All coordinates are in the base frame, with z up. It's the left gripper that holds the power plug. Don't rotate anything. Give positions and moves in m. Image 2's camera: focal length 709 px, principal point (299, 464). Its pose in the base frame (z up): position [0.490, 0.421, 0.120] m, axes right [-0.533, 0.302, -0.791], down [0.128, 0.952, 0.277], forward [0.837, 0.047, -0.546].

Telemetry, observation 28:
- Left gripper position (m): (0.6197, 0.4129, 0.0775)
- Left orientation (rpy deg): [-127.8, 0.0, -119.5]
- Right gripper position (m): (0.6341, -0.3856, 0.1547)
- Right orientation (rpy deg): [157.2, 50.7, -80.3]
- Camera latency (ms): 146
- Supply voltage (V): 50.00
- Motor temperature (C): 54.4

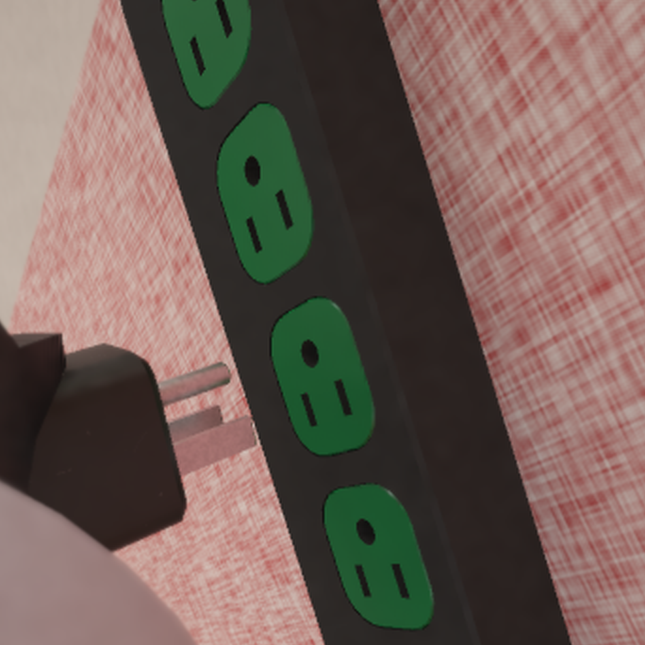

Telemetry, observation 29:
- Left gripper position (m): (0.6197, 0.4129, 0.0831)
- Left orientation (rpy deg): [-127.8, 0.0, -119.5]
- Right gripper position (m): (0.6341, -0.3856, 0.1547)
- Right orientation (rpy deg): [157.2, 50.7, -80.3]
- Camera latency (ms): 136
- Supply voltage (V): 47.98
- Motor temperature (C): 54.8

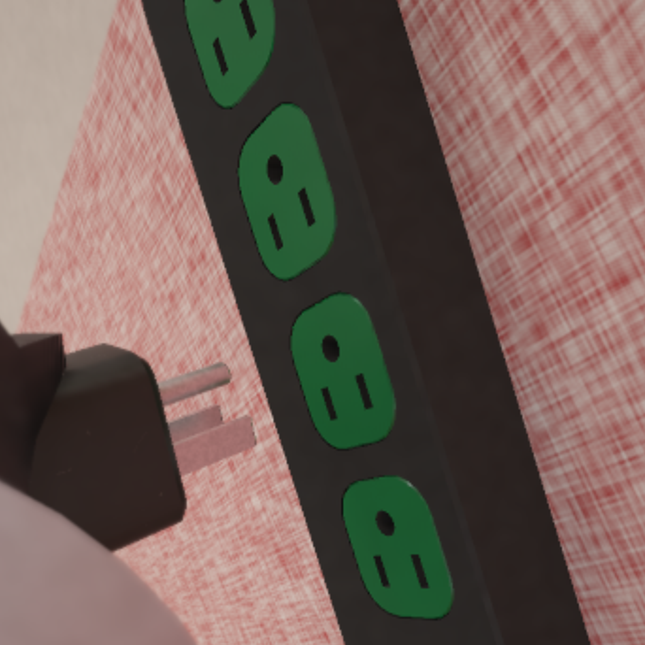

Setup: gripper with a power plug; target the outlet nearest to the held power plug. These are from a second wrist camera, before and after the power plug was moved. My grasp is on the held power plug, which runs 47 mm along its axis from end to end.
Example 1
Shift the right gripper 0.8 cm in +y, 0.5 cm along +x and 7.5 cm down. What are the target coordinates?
(0.6391, -0.3776, 0.0797)
